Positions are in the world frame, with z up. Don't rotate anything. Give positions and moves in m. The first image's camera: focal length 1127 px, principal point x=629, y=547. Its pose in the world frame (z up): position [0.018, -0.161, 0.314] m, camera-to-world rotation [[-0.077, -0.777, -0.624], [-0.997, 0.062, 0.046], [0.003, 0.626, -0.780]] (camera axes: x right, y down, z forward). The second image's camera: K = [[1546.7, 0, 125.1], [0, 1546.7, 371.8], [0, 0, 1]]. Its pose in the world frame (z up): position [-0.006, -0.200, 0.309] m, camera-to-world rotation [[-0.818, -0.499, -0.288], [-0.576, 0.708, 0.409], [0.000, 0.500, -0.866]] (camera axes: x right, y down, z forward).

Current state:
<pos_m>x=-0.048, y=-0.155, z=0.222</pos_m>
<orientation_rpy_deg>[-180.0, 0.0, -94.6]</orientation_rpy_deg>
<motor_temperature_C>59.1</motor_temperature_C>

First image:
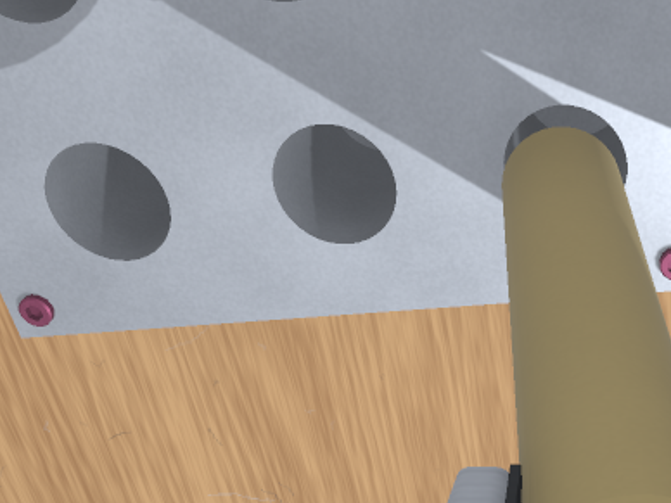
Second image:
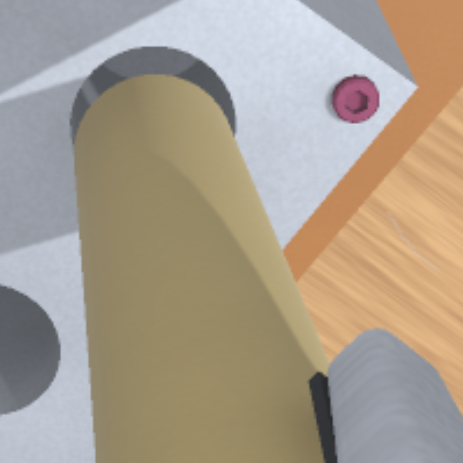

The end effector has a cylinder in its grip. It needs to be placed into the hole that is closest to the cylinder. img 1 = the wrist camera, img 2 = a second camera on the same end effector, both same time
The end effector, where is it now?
x=-0.048, y=-0.155, z=0.222
